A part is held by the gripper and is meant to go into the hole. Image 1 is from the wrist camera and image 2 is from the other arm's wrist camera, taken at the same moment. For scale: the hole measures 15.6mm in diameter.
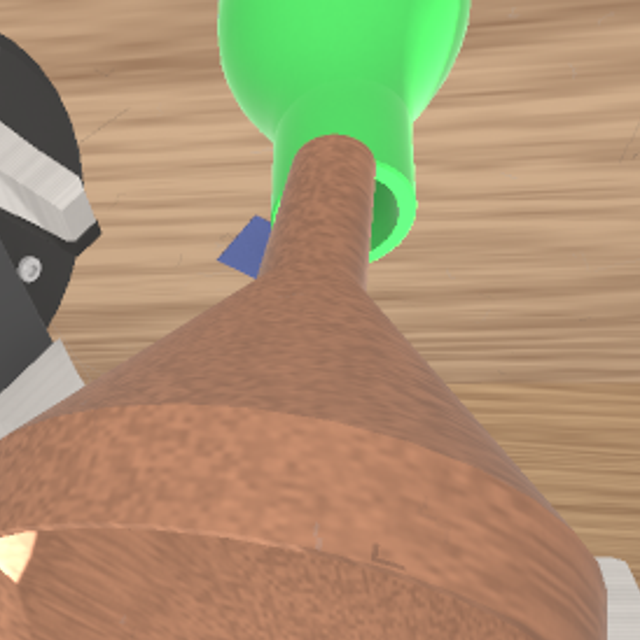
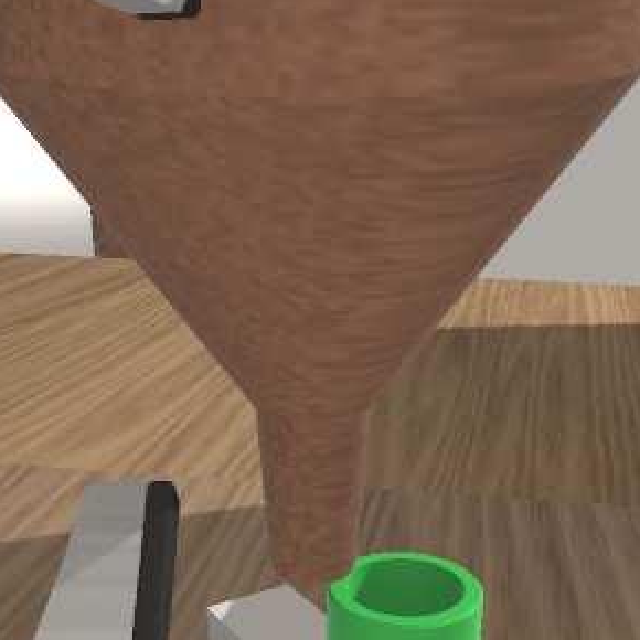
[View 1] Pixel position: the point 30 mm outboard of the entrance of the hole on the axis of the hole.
(343, 387)
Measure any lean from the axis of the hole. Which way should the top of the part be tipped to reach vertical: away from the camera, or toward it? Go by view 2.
away
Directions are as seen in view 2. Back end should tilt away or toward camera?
away
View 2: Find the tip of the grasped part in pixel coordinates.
(312, 560)
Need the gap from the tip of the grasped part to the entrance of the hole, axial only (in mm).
3.8
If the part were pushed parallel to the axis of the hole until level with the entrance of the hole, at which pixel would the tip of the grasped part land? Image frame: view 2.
(312, 586)
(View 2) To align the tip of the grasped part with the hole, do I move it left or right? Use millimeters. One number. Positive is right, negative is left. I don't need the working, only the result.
11.9
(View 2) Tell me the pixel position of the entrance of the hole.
(404, 585)
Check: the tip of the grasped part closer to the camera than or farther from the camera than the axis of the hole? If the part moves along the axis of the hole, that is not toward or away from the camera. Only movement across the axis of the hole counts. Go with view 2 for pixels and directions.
Closer
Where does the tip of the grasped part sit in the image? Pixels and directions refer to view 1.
(333, 170)
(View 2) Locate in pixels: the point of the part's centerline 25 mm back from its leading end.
(312, 381)
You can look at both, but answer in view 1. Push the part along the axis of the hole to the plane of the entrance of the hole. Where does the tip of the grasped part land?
(332, 150)
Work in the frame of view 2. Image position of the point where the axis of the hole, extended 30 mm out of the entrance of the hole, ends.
(415, 361)
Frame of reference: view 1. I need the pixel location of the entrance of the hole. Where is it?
(342, 219)
